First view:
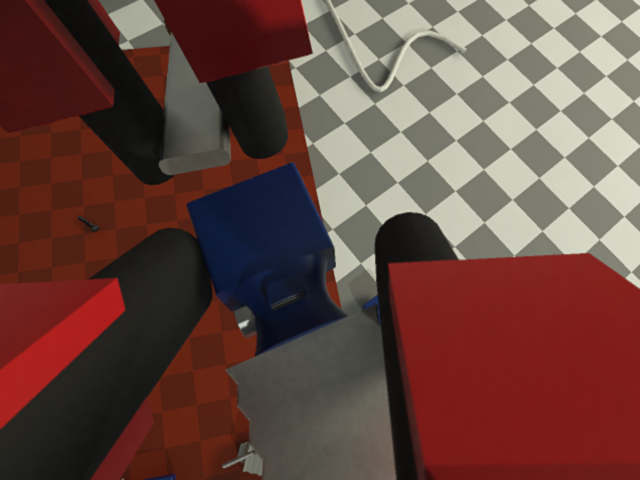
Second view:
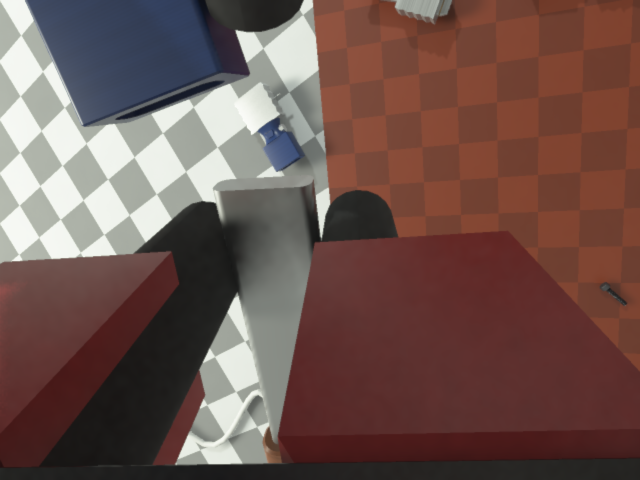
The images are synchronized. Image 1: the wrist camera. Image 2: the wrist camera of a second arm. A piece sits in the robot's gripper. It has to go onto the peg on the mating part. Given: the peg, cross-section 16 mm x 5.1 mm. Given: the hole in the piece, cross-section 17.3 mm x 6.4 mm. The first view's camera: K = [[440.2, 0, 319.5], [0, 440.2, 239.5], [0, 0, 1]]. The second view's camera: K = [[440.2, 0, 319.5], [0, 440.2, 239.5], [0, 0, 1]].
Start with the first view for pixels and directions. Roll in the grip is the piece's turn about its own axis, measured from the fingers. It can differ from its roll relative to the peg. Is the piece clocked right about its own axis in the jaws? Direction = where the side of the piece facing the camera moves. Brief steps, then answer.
Across its leading end, its midline runs from [194, 216] to [297, 176]
Square in the fingers, that would run from [195, 218] to [296, 174]
So it's rolled about 4° right
=> Yes
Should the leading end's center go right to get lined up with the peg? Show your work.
Leading end at [246, 196], peg at [195, 162]
Gap along the axis ≈ 13.7 mm
Pushed straight on, it lands at [243, 150]
Its miss has a component of 48.6 px right
Scale that way ≈ 4.53 px/mm
Offset = 48.6 / 4.53 = 10.7 mm
=> No
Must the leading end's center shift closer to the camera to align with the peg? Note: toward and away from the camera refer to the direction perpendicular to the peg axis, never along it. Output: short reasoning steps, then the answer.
The first view: leading end at [246, 196], peg at [195, 162]
The second view: leading end at [169, 100], peg at [262, 182]
Let g be the gap along the axis, d the offset away from the first view's camera, and s the offset to the right in the first view
s ≈ 10.7 mm
In the first view it looks 6.2 mm out along the axis: 0.7 g + 0.71 d - 0.05 s = 6.2
In the second view it looks 13.8 mm out along the axis: 0.94 g + 0.28 d + 0.19 s = 13.8
Solving: g = 13.7 mm, d = -4.0 mm
=> No
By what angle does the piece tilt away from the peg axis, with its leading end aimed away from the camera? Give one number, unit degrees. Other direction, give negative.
-7
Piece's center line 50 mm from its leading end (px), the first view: [345, 440]
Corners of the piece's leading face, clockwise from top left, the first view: [184, 202], [293, 160], [299, 190], [202, 229]
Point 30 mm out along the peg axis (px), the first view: [191, 275]
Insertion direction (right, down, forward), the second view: [0.11, 0.88, 0.47]
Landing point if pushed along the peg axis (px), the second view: [192, 188]
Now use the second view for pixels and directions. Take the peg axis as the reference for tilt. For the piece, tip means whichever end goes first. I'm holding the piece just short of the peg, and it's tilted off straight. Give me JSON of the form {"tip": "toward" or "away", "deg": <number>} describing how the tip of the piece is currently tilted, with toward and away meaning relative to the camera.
{"tip": "toward", "deg": 15}
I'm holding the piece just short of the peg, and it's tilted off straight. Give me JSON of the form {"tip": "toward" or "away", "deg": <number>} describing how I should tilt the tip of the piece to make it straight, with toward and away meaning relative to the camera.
{"tip": "away", "deg": 15}
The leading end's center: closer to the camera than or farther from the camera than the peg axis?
Farther
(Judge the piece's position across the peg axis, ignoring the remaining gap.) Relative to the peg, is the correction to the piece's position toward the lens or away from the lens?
Toward the lens
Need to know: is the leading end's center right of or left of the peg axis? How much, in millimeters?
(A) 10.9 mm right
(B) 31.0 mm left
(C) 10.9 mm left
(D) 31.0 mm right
C
